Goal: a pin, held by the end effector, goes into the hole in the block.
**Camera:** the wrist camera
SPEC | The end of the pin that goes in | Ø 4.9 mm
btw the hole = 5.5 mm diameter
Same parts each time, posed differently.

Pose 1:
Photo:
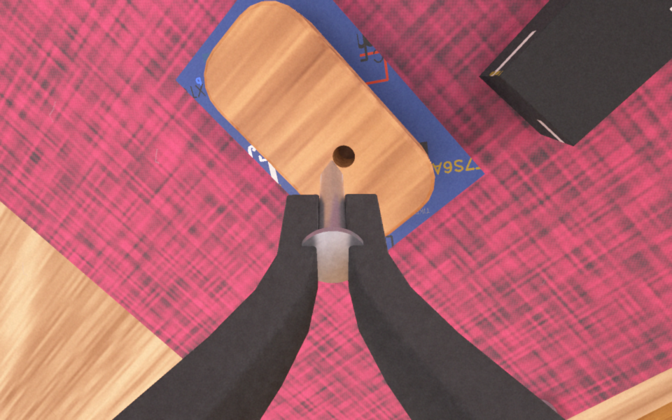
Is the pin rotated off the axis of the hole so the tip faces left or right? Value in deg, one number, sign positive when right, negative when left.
-9
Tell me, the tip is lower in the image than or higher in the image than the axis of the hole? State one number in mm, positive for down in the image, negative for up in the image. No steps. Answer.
-0.1
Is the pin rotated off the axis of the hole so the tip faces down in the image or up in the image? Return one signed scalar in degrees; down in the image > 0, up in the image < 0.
-16
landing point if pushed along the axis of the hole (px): [335, 155]
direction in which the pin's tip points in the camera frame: [-0.02, -0.57, 0.82]

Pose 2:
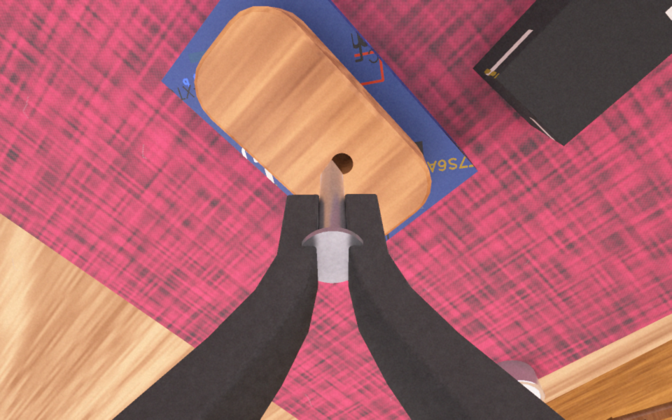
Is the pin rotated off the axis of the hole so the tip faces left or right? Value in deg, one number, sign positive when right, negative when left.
-7
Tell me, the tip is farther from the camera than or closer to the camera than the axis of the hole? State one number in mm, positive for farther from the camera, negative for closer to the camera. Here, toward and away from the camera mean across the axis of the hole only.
-2.2
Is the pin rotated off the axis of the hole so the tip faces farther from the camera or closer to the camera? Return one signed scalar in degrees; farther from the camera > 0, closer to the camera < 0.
-7
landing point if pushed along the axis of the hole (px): [333, 153]
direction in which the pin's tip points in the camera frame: [-0.02, -0.57, 0.82]

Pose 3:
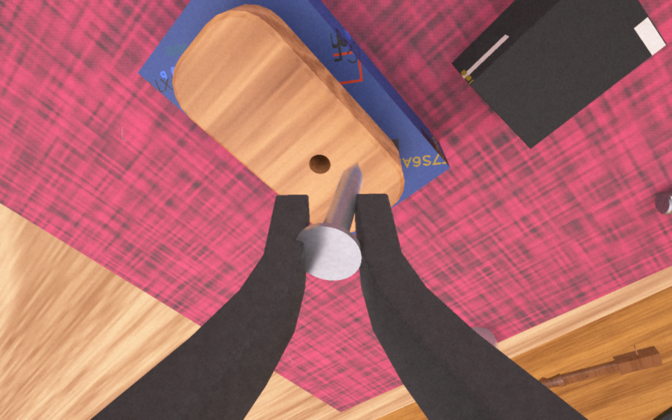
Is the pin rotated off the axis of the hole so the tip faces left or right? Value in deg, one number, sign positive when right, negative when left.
8
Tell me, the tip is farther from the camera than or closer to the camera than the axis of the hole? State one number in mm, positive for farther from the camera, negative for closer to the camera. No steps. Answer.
-5.8
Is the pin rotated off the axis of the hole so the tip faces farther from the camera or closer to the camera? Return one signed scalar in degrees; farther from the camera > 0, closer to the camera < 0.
0
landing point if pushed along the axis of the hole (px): [357, 147]
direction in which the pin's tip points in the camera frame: [0.19, -0.54, 0.82]

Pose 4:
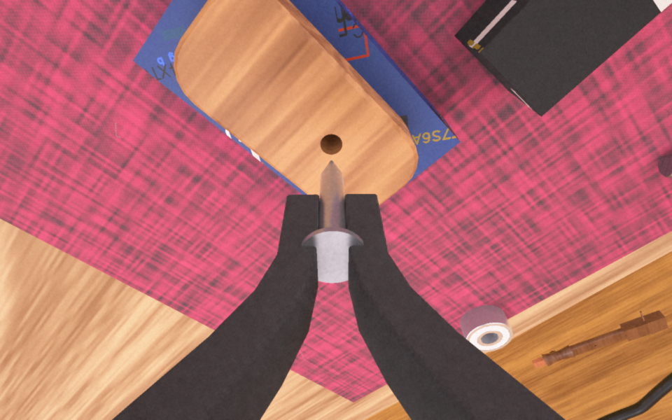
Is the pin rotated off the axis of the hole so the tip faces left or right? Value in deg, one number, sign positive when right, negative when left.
0
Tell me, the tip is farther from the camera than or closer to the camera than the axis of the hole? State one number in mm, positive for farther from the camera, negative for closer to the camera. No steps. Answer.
0.0
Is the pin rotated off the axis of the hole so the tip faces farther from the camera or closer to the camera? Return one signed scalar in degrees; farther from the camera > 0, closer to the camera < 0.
0
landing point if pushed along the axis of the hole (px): [331, 144]
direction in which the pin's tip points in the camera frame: [-0.02, -0.57, 0.82]

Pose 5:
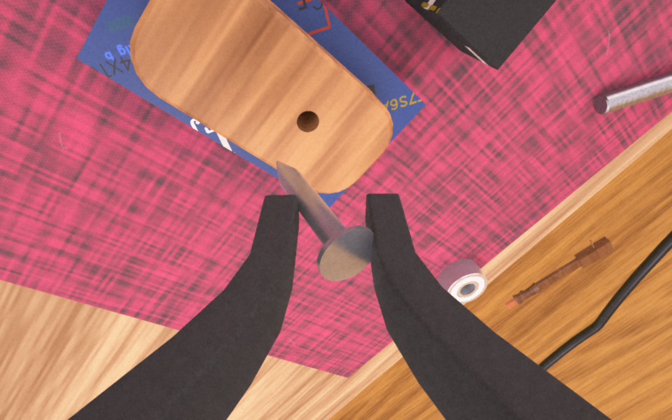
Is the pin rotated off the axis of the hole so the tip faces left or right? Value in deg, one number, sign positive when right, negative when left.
-14
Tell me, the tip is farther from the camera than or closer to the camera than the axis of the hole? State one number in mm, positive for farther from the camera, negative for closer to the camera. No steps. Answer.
1.9
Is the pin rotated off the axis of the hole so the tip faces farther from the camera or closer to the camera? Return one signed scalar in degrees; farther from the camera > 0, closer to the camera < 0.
-5
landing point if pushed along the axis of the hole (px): [272, 139]
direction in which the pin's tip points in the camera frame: [-0.47, -0.56, 0.69]

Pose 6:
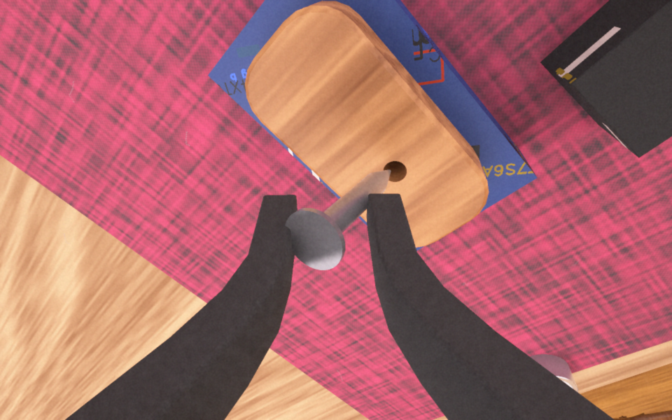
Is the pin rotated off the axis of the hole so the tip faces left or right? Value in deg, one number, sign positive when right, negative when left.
20
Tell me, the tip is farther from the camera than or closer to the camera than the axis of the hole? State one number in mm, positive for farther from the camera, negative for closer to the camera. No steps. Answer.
-1.8
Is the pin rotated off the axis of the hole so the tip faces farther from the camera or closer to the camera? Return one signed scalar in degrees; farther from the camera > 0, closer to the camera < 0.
4
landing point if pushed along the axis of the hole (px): [389, 164]
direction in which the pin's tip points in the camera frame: [0.48, -0.42, 0.77]
